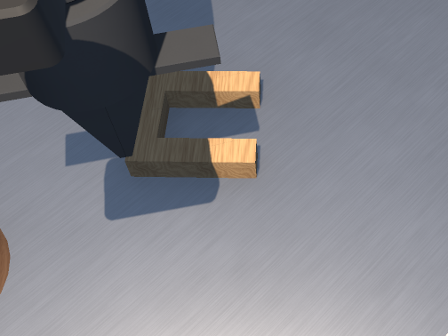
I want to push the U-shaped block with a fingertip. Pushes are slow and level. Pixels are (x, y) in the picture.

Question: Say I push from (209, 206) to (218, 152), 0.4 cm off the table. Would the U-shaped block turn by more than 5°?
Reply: Yes.
